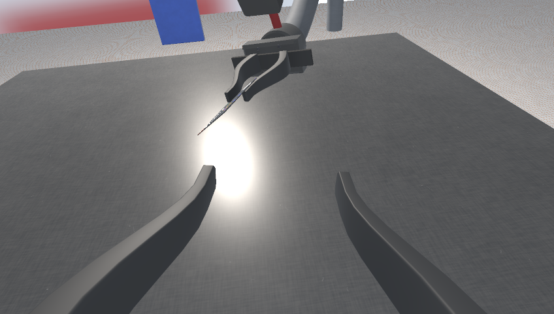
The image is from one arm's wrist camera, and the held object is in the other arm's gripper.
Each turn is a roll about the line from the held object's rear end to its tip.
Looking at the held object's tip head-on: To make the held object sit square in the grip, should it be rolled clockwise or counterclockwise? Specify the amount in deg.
Clockwise, 31 degrees
